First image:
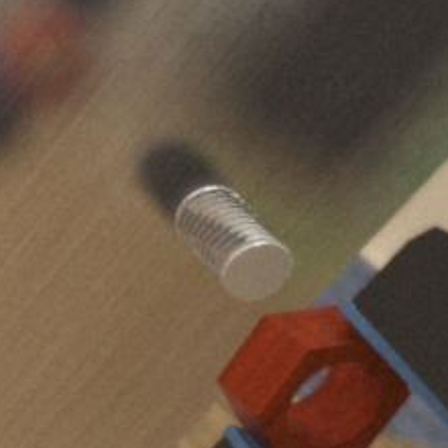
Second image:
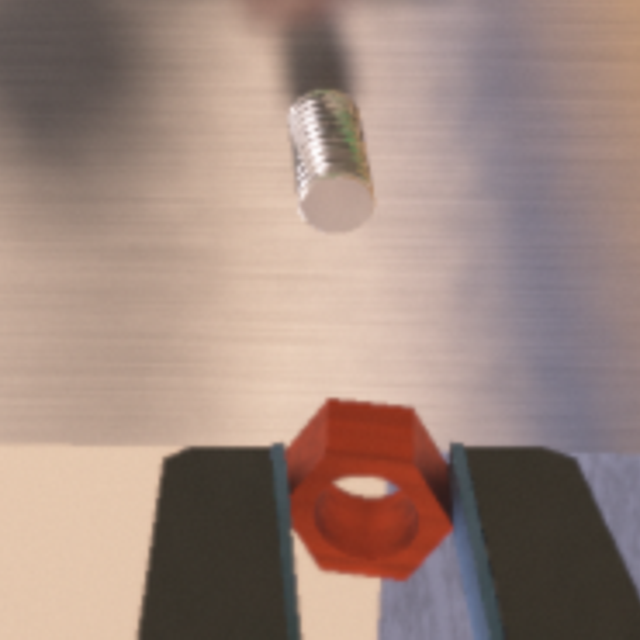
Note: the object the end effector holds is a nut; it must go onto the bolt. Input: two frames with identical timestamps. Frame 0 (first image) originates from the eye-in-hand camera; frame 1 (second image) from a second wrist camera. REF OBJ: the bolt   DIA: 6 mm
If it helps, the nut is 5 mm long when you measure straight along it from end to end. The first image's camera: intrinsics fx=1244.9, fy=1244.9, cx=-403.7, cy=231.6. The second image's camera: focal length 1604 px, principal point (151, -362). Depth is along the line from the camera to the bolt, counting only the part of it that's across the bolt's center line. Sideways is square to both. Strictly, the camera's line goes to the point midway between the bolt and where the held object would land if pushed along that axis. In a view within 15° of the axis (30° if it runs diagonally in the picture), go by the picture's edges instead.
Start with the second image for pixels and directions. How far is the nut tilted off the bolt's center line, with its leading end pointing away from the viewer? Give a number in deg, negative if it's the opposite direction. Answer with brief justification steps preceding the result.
If it were straight, the nut would be seen about 50° from end-on
It's seen about 44° from end-on
Its tail end leans 50 - 44 = 6° toward the viewer, so its leading end points away from the viewer
=> 6
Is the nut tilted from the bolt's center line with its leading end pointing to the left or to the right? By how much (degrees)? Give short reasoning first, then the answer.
Leading end at (367, 456)
10 mm back along its center line: (365, 584)
If it were straight, that would be at (387, 595)
The difference has a component of 20.4 px to the left
At about 16.33 px/mm, that's 20.4 / 16.33 = 1.2 mm
Its tail end leans asin(1.2 / 10) = 7° that way, so its leading end points to the right
=> 7 deg right
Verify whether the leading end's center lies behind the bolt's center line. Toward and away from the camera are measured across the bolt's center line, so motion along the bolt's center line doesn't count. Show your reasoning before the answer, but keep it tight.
The second image: leading end at (367, 456), bolt at (337, 205)
The first image: leading end at (287, 366), bolt at (258, 272)
Let g be the gap along the axis, d the offset away from the second image's camera, and s the offset to the right in the second image
s ≈ -0.5 mm
In the second image it looks 15.9 mm out along the axis: 0.67 g + 0.74 d = 15.9
In the first image it looks 6.4 mm out along the axis: 0.66 g - 0.66 d + 0.35 s = 6.4
Solving: g = 16.5 mm, d = 6.5 mm
=> yes
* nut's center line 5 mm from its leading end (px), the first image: (334, 404)
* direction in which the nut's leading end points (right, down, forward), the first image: [-0.13, -0.42, 0.90]
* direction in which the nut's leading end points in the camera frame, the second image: [0.14, -0.30, 0.94]
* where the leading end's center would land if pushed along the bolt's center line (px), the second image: (340, 272)
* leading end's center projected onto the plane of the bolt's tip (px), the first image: (191, 247)
